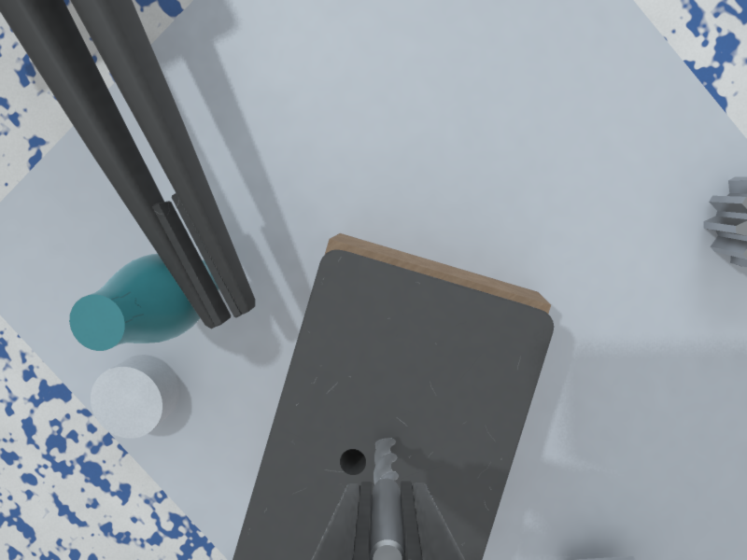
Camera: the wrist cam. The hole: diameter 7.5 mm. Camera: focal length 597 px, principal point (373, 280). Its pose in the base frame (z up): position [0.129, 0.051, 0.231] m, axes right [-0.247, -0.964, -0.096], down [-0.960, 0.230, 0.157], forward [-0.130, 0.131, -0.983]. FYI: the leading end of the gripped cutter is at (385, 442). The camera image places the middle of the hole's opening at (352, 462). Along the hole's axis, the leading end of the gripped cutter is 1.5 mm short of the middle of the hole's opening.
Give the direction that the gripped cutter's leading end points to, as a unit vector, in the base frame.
[-0.14, 0.12, -0.98]

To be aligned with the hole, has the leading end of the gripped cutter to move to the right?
no

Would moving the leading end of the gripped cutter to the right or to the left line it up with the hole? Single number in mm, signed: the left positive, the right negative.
7.9

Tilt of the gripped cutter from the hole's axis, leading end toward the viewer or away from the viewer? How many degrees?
away, 2°

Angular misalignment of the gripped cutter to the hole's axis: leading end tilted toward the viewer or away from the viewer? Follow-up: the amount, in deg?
away, 2°

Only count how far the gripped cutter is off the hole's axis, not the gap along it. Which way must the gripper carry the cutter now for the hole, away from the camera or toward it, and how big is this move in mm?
Away from the camera, 7.7 mm.

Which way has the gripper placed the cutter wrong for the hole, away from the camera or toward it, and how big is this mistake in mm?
Toward the camera, 7.7 mm.

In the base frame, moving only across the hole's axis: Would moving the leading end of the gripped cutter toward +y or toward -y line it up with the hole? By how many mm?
+y, 10.4 mm

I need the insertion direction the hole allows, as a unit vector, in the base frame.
[-0.12, 0.07, -0.99]

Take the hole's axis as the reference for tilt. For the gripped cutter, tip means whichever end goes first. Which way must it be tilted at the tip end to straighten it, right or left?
right

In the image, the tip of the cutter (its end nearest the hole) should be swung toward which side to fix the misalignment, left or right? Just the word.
right

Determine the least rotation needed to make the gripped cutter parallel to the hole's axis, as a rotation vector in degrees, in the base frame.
[-3, -1, 0]

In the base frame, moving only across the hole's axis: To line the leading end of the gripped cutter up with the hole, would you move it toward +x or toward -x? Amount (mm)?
-x, 3.6 mm

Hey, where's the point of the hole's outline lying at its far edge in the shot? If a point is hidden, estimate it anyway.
(350, 474)

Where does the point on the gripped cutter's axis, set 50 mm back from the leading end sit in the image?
(386, 511)

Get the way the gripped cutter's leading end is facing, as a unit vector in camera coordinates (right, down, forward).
[0.02, 0.01, 1.00]

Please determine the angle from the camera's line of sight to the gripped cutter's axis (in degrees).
15°

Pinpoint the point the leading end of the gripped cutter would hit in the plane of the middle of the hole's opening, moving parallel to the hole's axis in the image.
(385, 441)

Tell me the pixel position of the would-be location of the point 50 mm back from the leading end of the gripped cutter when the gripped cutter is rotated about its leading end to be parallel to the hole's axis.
(376, 519)
